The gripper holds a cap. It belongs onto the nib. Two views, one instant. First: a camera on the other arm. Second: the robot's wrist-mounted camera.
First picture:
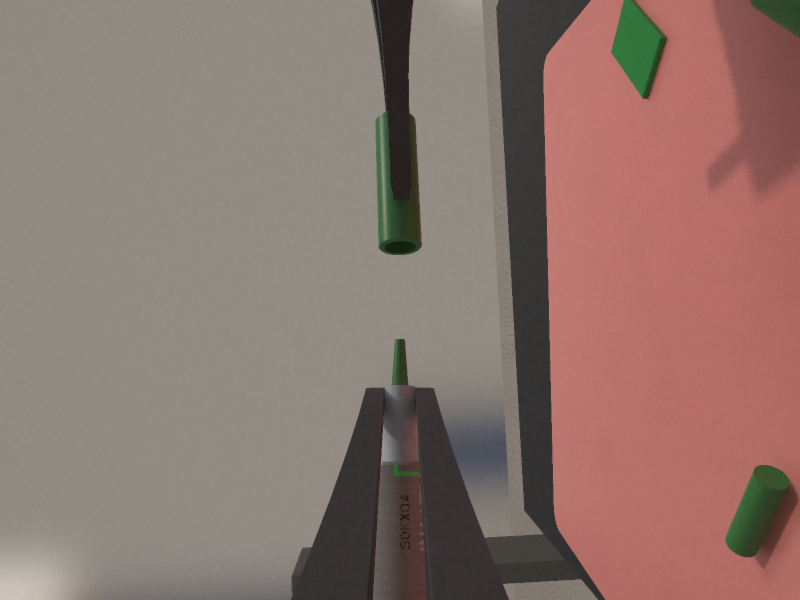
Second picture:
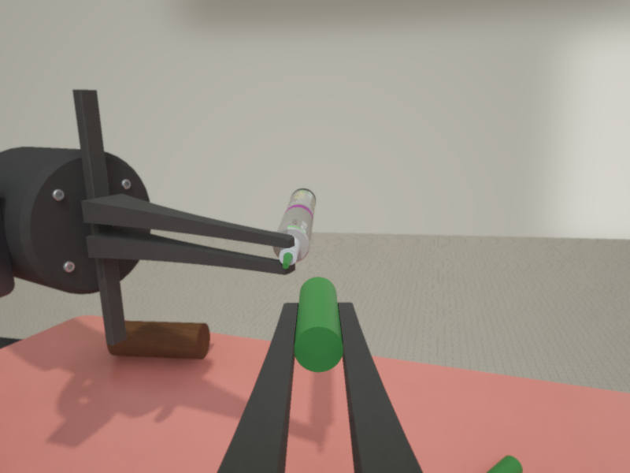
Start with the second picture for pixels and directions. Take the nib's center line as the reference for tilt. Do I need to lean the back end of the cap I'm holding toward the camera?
No.

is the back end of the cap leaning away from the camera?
no

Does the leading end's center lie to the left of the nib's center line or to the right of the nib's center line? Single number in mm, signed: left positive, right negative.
-12

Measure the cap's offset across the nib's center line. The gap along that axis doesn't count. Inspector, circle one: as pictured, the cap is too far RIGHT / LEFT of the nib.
Right

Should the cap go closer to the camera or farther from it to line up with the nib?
Farther
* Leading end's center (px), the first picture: [400, 247]
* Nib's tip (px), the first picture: [399, 340]
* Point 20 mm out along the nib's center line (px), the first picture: [399, 254]
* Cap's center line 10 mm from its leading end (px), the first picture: [398, 211]
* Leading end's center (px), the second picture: [318, 294]
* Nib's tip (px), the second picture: [285, 265]
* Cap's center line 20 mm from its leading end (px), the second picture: [318, 320]
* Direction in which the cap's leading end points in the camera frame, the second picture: [0.00, -0.22, 0.98]
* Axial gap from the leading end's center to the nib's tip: 26 mm
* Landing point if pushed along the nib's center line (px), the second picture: [319, 266]
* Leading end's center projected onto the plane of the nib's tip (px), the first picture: [400, 350]

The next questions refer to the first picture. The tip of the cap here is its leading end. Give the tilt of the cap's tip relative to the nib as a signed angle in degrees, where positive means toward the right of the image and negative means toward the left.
+2°

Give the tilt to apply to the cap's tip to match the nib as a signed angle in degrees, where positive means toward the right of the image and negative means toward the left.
-2°
